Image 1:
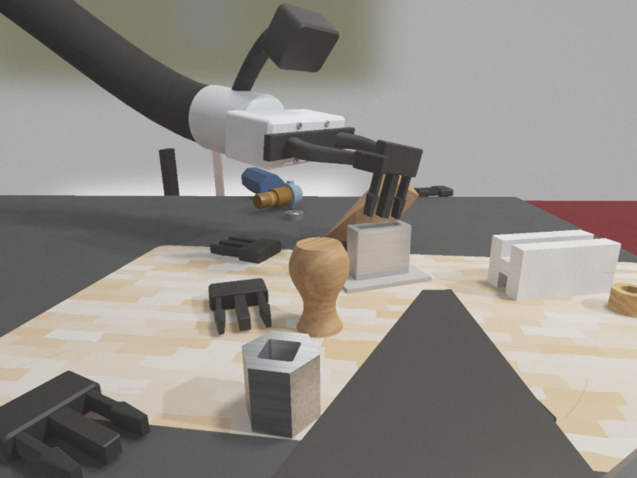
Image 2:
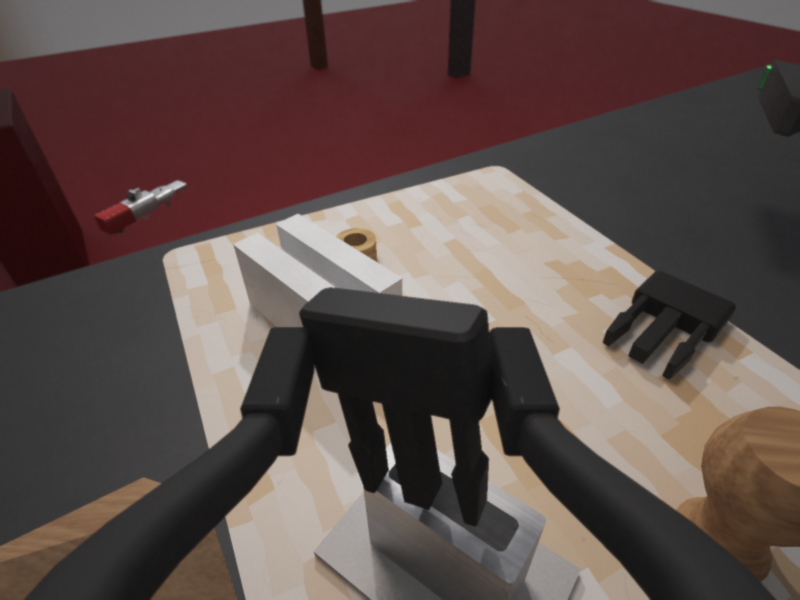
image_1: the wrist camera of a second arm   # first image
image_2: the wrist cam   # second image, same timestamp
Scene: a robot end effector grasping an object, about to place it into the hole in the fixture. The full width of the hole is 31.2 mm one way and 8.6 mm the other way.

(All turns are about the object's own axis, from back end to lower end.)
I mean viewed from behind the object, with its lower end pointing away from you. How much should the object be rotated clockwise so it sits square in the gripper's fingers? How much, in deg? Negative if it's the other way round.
-26.7
